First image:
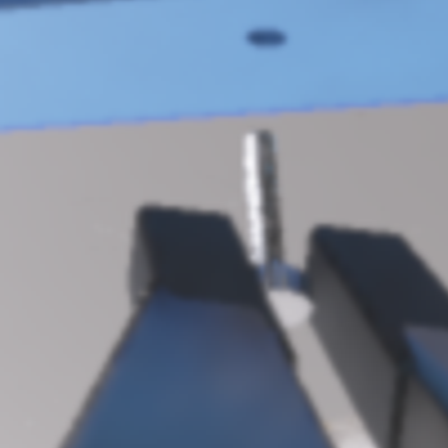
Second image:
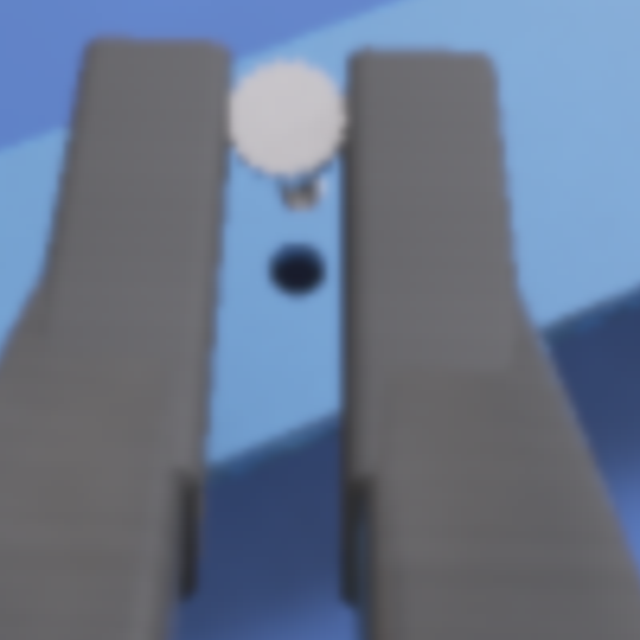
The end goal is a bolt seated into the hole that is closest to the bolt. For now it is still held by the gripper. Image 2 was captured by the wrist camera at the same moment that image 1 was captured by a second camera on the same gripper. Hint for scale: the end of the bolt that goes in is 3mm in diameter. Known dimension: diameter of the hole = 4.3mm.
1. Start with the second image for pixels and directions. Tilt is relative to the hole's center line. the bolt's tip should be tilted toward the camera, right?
yes
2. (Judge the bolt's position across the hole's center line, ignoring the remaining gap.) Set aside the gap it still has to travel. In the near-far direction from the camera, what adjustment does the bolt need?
Move it nearer the camera.
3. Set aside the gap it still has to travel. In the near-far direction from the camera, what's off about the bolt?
It's too far from the camera.
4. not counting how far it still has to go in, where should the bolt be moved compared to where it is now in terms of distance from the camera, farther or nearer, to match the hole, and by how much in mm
nearer, 1.5 mm
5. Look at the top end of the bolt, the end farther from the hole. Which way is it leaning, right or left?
Left
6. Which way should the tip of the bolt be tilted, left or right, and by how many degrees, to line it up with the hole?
Left, 3.8 degrees
